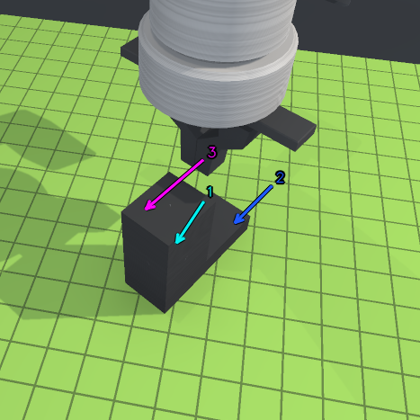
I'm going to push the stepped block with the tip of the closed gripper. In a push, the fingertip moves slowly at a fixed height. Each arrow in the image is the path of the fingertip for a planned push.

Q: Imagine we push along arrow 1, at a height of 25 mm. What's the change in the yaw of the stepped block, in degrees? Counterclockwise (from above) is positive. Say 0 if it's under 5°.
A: 0
